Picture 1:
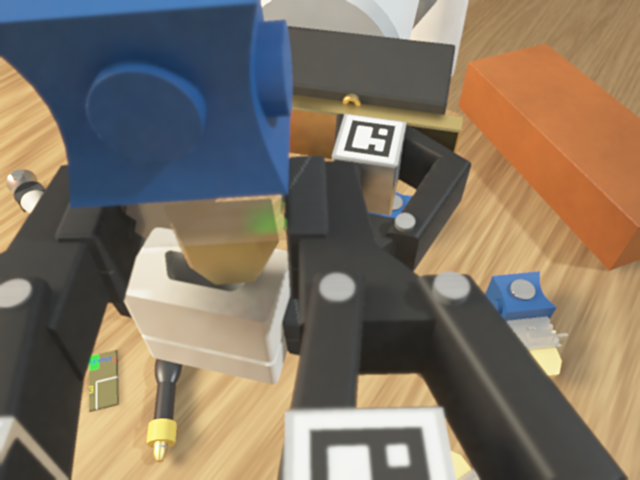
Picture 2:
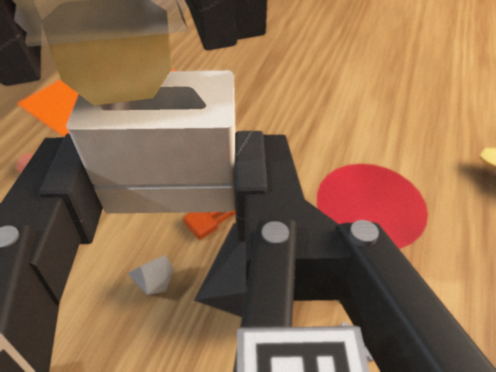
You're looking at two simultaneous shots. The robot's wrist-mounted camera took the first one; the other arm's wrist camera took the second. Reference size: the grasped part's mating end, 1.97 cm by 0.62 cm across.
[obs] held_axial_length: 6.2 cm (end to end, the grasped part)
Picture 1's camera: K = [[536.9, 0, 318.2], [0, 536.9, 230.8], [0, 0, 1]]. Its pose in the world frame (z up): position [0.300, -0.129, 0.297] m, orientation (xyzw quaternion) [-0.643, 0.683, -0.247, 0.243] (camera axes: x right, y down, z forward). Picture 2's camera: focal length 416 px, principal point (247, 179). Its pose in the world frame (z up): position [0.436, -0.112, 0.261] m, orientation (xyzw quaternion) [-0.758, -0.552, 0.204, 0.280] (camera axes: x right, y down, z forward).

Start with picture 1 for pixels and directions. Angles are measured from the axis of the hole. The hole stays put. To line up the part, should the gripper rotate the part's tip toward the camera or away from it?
Rotate the tip 2° away from the camera.
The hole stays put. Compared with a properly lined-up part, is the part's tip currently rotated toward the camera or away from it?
The tip is rotated 2° toward the camera.
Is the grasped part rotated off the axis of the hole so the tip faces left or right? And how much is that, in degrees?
right, 3°
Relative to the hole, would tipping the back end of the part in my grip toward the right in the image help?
Yes
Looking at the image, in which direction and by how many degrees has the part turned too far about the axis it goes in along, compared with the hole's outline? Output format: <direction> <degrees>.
counterclockwise 15
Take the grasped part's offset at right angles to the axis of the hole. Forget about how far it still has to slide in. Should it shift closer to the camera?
No
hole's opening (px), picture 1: (206, 271)
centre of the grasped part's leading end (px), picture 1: (234, 276)
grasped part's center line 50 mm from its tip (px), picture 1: (164, 49)
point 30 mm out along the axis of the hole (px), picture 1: (175, 161)
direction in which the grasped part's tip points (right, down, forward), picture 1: [0.07, 0.66, 0.74]
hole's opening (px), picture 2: (155, 98)
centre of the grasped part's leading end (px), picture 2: (123, 95)
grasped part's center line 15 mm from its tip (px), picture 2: (108, 26)
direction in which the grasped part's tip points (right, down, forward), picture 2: [-0.06, 0.65, 0.76]
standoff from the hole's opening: 0.5 mm
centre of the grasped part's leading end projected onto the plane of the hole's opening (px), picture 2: (123, 98)
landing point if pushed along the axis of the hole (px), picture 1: (235, 277)
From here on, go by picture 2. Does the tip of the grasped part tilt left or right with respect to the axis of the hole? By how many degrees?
left, 3°
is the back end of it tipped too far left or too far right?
right
